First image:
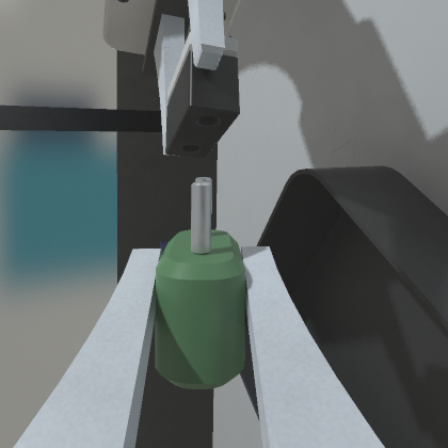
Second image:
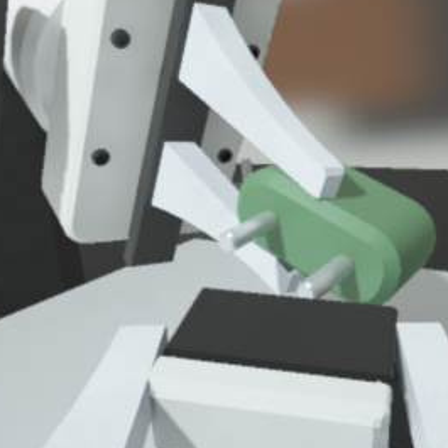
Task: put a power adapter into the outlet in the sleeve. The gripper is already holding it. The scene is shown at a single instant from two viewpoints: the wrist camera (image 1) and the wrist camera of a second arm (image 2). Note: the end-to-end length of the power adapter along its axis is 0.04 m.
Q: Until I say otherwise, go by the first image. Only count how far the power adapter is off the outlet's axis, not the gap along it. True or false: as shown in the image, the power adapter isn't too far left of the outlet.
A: True
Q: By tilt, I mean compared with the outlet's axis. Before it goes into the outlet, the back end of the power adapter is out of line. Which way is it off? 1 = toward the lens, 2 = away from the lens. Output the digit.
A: 2
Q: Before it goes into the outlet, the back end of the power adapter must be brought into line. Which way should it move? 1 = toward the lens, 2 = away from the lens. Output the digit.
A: 1
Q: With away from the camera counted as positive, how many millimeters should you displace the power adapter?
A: 9.4 mm
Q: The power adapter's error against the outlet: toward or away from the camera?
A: Toward
